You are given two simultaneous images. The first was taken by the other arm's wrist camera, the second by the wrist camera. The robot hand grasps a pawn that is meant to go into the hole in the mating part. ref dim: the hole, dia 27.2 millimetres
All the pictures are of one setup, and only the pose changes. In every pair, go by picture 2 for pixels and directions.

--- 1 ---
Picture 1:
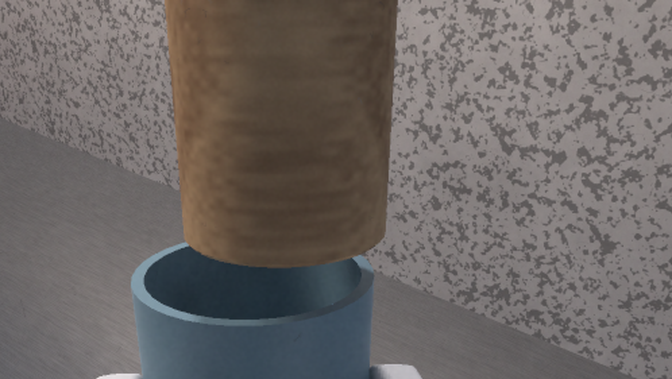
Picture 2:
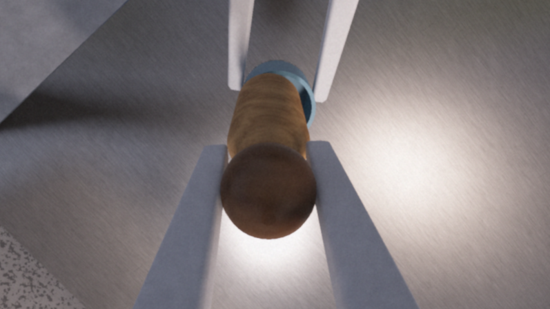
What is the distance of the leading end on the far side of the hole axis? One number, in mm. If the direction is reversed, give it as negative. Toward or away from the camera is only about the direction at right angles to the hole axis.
-4
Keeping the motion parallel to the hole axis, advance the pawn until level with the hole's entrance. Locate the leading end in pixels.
(268, 98)

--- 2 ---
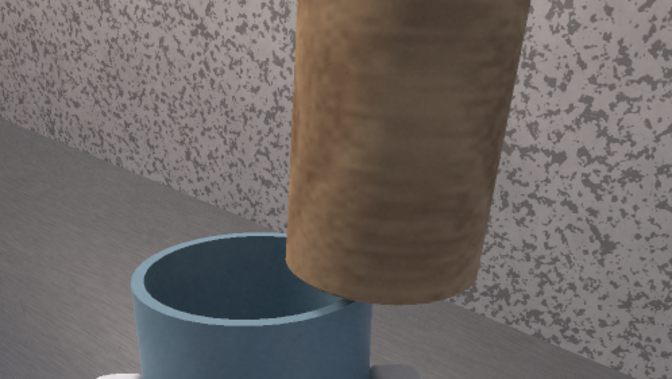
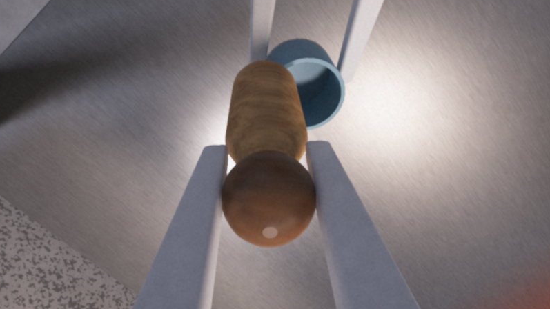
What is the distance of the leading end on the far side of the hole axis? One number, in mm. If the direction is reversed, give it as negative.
-7
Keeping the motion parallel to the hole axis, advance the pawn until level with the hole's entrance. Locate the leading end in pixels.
(264, 89)

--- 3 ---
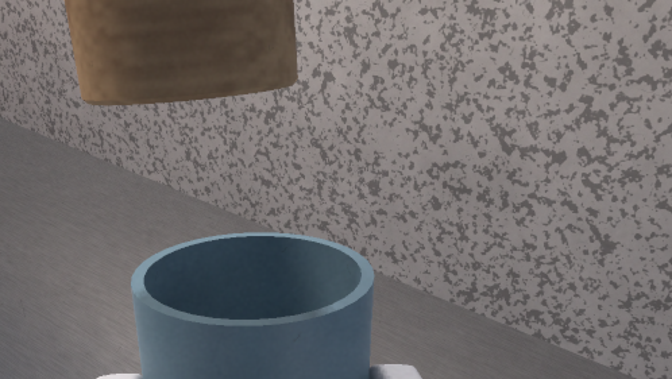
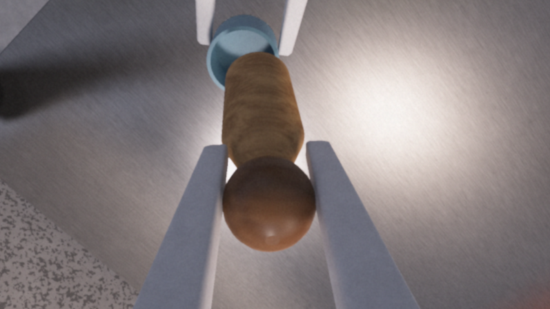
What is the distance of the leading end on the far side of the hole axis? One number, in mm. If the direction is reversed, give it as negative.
-1
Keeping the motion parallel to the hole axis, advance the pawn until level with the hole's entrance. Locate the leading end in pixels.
(257, 61)

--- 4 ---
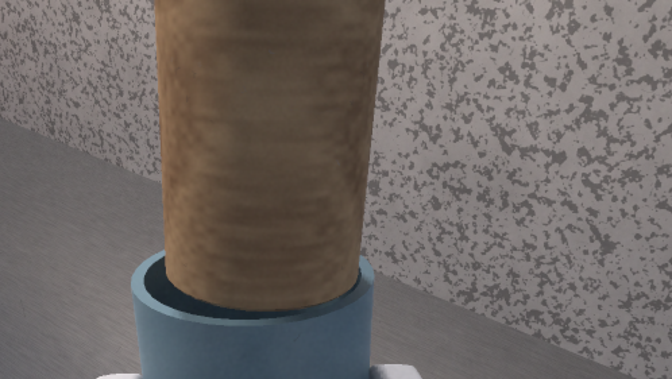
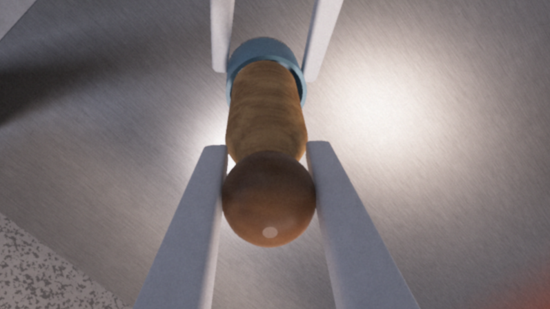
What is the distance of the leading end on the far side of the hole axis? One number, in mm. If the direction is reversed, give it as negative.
-2
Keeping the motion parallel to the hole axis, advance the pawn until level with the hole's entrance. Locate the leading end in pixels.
(264, 89)

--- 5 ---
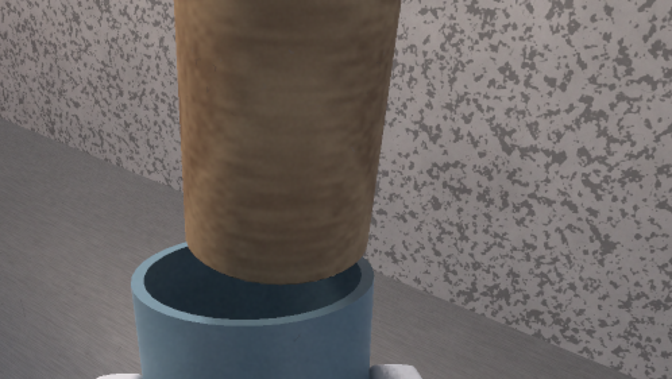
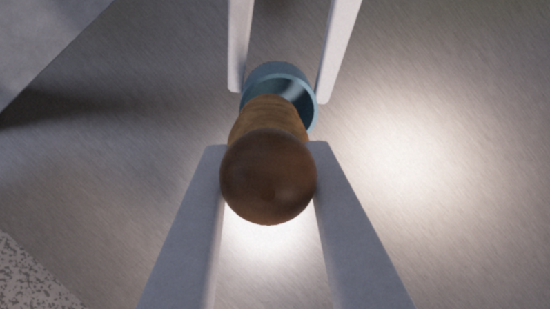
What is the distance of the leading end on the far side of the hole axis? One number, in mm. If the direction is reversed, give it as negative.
3
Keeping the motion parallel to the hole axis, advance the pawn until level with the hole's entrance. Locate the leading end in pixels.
(268, 121)
